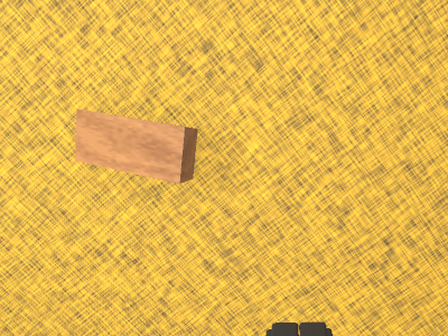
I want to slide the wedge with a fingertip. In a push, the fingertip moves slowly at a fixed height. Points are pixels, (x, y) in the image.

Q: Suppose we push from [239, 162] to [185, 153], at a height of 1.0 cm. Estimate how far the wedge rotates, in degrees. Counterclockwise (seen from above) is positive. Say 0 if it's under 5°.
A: 0
